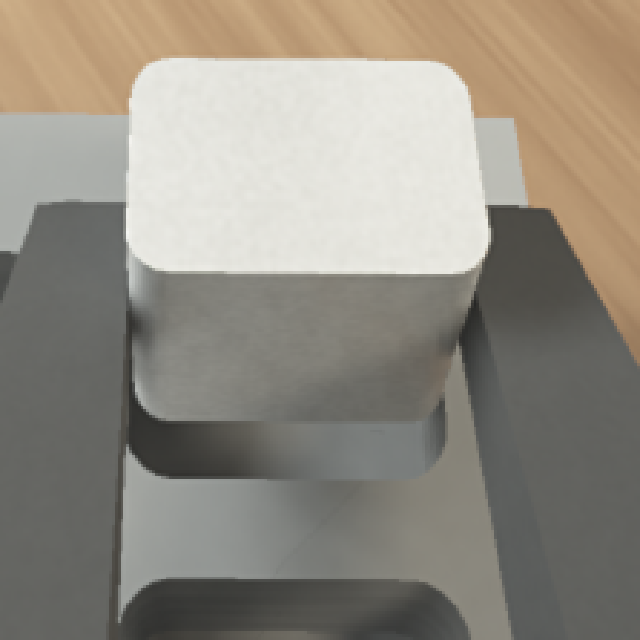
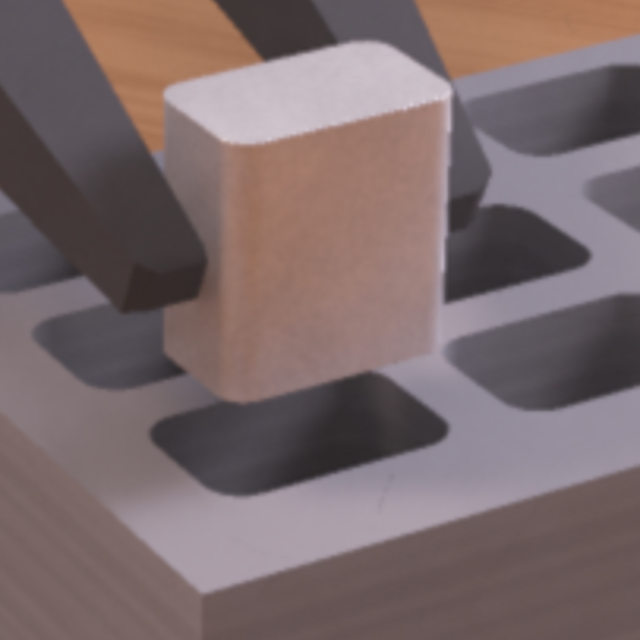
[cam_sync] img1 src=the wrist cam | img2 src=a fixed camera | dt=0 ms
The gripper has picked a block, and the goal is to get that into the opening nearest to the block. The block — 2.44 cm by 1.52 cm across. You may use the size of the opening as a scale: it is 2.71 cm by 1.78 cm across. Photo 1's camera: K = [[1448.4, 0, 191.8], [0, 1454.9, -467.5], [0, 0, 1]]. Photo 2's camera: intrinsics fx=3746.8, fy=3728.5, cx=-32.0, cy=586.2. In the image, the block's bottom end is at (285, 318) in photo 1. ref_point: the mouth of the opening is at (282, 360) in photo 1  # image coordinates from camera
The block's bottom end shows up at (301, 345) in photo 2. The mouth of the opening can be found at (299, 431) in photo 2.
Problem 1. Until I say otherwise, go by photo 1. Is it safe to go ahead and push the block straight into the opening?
Yes. It's lined up and straight, so push it straight in.
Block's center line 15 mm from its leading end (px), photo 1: (295, 235)
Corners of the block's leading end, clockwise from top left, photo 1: (139, 222), (424, 224), (447, 423), (132, 420)
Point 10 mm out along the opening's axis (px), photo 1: (288, 312)
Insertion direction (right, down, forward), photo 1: [-0.01, 0.76, 0.65]
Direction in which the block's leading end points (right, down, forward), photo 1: [-0.01, 0.76, 0.65]
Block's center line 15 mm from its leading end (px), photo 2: (304, 204)
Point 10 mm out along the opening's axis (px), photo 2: (300, 340)
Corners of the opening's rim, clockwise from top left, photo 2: (132, 426), (368, 361), (466, 435), (224, 505)
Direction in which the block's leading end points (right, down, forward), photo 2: [0.03, 0.85, 0.52]
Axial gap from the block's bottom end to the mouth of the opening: 9.3 mm
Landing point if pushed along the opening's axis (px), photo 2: (299, 429)
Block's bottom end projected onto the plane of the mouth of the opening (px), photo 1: (280, 362)
